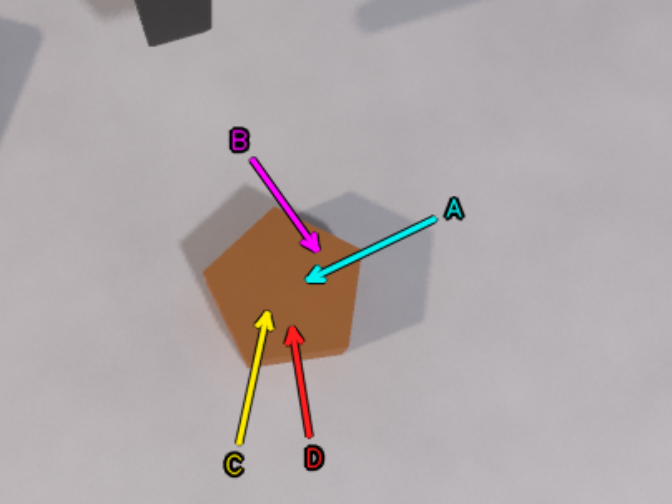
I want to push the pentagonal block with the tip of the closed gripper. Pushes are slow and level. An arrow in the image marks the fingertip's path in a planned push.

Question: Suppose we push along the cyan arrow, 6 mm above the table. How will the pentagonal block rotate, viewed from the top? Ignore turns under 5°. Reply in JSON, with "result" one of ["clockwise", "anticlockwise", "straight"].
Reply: {"result": "straight"}
